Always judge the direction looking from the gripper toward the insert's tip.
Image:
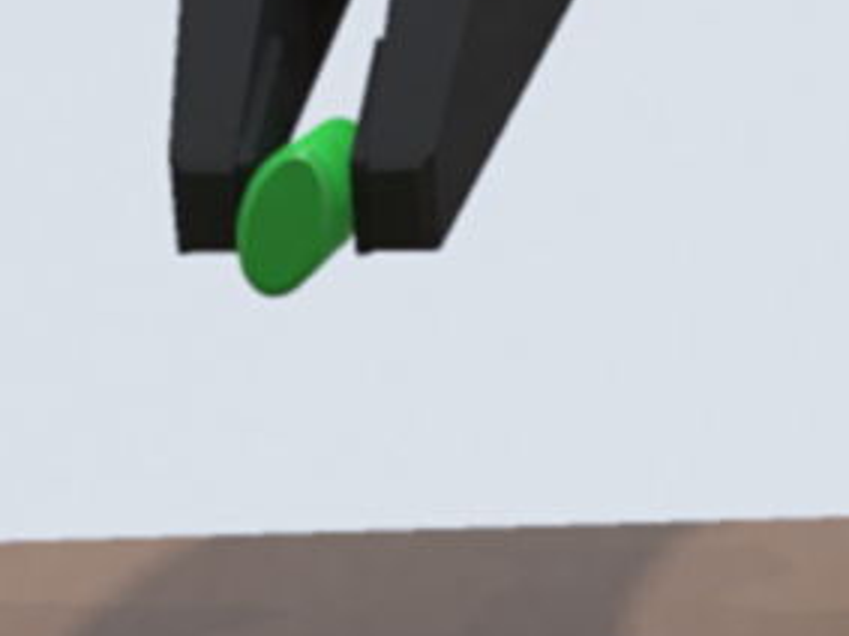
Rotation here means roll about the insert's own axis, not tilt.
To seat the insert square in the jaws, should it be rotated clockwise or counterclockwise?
Clockwise
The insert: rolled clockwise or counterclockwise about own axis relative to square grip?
Counterclockwise
